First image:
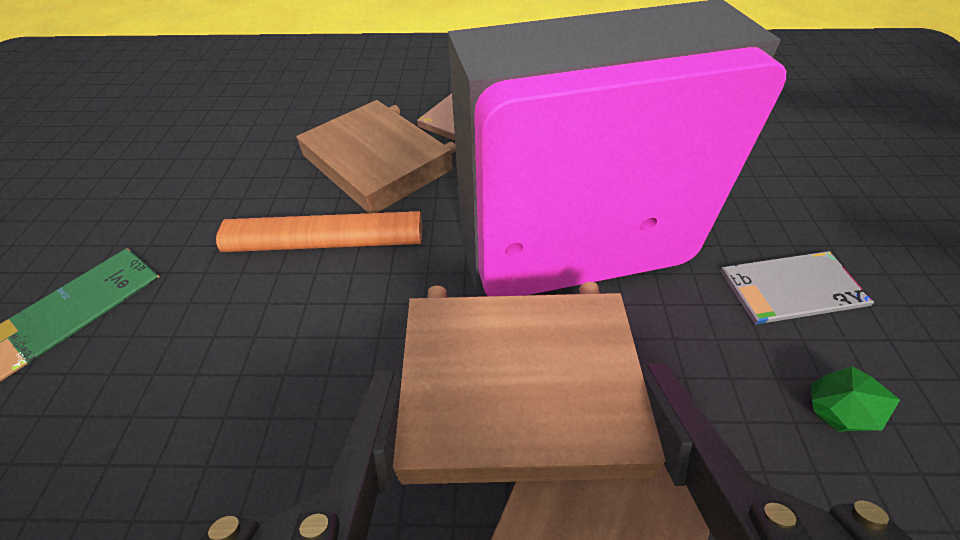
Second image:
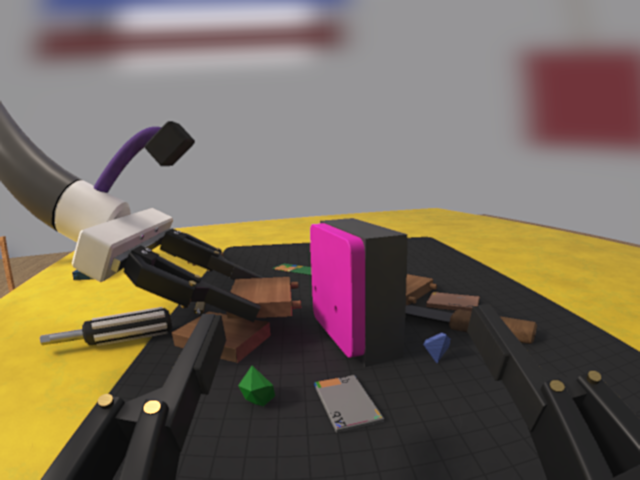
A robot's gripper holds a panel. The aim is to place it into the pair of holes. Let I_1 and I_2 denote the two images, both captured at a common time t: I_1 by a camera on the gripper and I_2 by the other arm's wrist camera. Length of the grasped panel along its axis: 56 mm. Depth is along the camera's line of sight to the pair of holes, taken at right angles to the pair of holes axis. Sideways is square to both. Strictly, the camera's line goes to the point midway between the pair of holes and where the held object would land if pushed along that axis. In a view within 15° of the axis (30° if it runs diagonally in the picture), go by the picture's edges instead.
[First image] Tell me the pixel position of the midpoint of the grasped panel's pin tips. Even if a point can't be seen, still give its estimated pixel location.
(512, 288)
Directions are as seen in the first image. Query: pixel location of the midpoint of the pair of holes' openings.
(582, 236)
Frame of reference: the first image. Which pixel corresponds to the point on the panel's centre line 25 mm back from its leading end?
(518, 358)
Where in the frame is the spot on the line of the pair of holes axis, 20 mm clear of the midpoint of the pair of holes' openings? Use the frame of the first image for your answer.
(606, 282)
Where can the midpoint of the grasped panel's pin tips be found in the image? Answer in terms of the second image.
(299, 294)
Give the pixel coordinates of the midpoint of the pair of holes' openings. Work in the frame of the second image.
(325, 298)
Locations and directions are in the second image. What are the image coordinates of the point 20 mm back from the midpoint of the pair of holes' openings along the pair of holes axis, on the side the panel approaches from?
(299, 302)
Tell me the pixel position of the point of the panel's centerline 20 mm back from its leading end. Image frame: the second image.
(275, 295)
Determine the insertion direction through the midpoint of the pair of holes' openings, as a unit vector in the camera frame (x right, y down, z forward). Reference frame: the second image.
[0.95, -0.09, 0.30]
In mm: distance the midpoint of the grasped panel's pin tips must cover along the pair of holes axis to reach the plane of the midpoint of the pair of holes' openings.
13 mm
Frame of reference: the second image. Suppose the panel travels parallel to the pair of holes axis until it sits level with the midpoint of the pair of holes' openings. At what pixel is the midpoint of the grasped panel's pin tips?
(314, 292)
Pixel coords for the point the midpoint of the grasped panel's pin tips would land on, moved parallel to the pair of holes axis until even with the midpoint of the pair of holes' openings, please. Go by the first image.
(502, 258)
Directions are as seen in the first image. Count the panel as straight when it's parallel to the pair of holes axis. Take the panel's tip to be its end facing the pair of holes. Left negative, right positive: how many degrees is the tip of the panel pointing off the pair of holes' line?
11°
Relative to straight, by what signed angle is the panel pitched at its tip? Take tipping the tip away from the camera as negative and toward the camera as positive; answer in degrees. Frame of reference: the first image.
-5°
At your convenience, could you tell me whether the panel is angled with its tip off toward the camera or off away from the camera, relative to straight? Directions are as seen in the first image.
Away
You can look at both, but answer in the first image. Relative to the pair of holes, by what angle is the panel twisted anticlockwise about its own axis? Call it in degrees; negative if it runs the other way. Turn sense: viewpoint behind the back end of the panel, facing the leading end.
0
